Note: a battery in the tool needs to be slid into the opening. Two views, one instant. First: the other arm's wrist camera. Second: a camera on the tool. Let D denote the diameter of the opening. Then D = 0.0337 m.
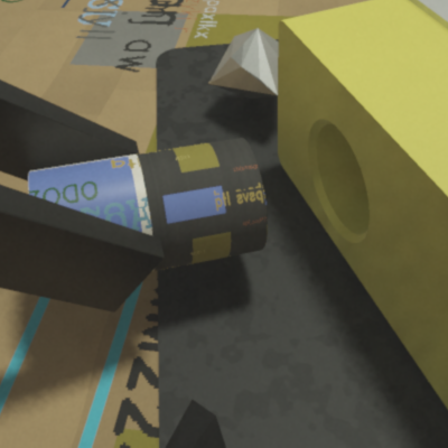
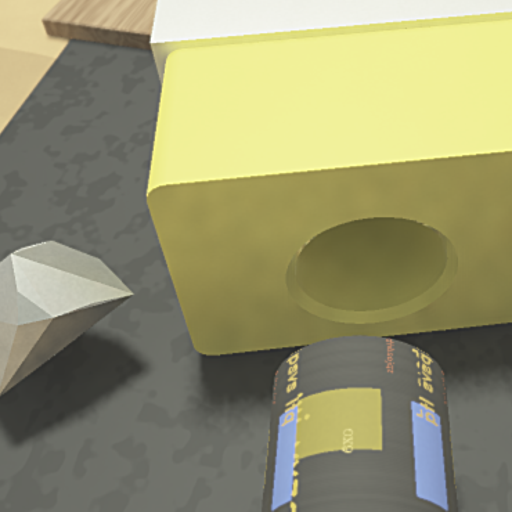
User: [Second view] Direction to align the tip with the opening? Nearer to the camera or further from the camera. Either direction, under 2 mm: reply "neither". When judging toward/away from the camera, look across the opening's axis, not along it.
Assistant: neither
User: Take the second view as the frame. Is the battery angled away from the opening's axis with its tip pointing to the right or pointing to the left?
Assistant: Right
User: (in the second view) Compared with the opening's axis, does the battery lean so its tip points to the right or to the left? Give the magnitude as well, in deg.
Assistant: 5.7 deg right
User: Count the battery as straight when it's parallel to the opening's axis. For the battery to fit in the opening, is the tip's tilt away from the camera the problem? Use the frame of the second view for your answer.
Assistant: Yes
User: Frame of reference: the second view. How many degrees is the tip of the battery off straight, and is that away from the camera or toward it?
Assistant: 3.2°, away from the camera
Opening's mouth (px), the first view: [336, 180]
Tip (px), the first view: [251, 193]
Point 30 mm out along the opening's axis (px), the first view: [241, 209]
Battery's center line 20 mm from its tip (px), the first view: [184, 205]
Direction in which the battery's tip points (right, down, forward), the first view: [0.97, -0.14, 0.21]
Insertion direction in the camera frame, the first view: [0.94, -0.24, 0.25]
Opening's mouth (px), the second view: [372, 274]
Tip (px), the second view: [359, 384]
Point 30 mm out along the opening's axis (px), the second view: [391, 405]
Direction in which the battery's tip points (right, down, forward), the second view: [0.00, -0.62, 0.79]
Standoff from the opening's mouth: 25 mm
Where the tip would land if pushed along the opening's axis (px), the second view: [348, 278]
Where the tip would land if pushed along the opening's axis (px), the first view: [327, 170]
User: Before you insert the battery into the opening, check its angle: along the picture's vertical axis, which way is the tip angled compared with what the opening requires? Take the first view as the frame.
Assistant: Down
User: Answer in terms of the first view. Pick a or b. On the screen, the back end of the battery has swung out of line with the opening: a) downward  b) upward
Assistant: b
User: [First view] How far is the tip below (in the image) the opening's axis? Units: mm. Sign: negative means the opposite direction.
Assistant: -4
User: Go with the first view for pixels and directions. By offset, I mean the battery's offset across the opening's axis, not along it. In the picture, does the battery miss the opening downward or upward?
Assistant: It misses upward in the picture.
